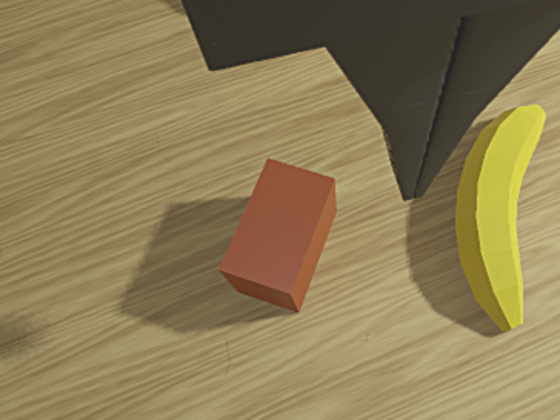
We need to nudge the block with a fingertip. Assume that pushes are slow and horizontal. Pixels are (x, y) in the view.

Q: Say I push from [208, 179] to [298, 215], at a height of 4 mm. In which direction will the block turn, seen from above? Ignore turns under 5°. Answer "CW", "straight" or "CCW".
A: CW
